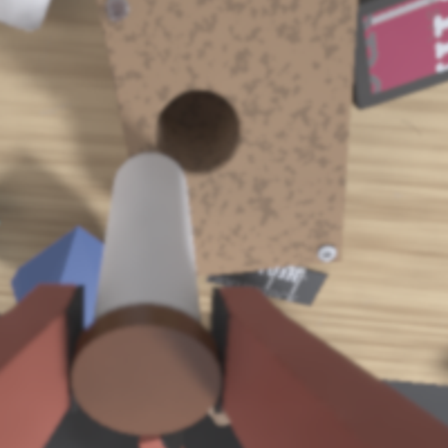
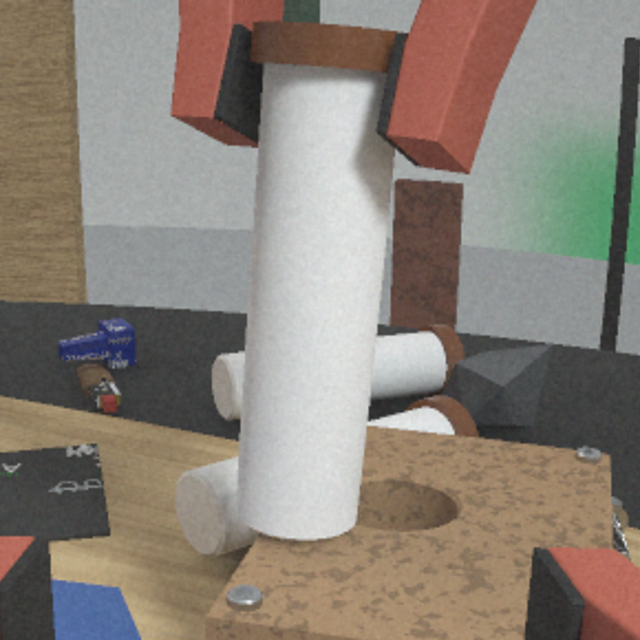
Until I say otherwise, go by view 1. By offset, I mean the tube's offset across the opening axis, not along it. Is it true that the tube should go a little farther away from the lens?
No
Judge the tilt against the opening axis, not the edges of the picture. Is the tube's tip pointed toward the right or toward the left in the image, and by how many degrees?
Toward the left, 3.0°
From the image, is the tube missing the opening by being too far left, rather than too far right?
Yes
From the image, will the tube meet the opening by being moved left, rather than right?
No
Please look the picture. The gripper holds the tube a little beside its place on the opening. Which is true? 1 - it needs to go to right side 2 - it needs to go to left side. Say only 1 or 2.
1
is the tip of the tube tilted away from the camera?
yes
